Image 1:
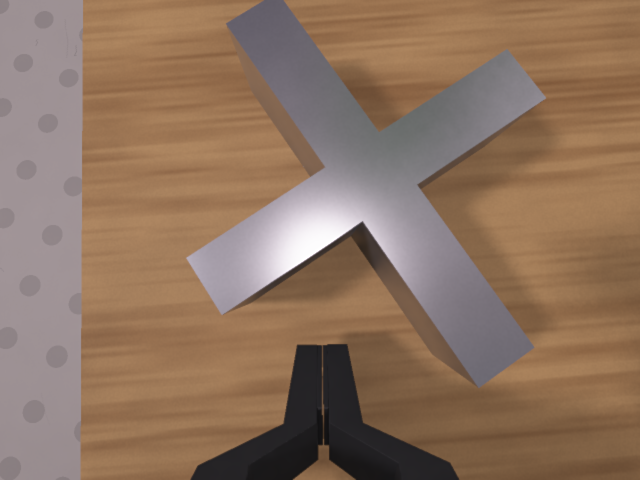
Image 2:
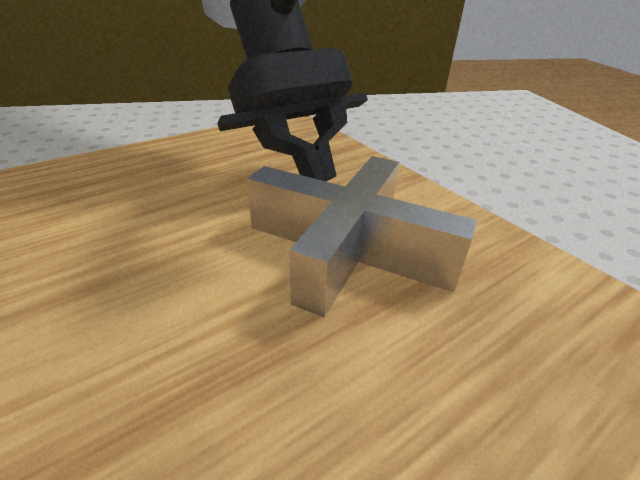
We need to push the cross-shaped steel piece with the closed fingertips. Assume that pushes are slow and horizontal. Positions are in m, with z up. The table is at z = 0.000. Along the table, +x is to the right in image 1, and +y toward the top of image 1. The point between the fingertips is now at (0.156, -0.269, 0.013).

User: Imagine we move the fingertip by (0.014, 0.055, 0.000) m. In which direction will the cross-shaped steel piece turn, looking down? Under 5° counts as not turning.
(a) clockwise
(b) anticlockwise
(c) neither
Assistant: c

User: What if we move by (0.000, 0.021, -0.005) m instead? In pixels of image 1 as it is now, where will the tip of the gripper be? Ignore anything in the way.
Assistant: (322, 297)

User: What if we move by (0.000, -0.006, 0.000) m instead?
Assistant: (322, 384)

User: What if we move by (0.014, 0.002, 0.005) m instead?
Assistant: (367, 361)

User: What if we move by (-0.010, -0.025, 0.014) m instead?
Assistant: (285, 475)
